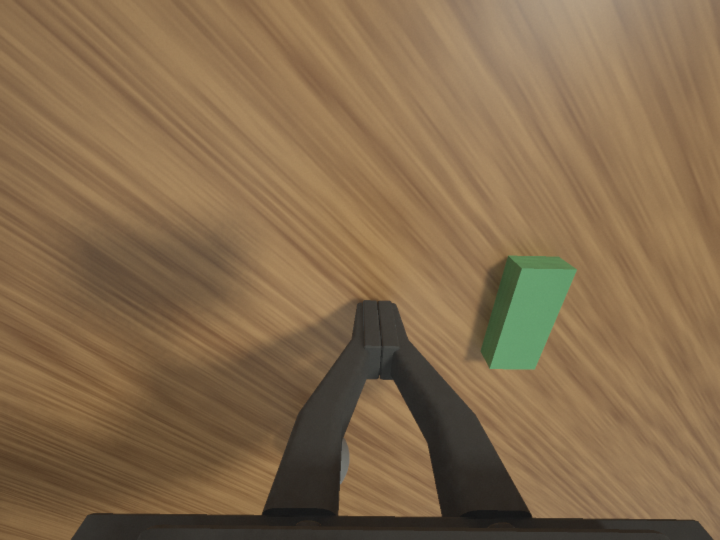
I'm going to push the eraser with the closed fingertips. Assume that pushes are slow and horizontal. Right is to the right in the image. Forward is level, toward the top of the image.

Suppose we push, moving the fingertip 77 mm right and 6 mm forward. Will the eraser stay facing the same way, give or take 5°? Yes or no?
No

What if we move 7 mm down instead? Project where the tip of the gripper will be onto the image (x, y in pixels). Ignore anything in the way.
[375, 305]

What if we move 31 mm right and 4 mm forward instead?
[446, 308]

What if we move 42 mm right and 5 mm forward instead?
[470, 306]
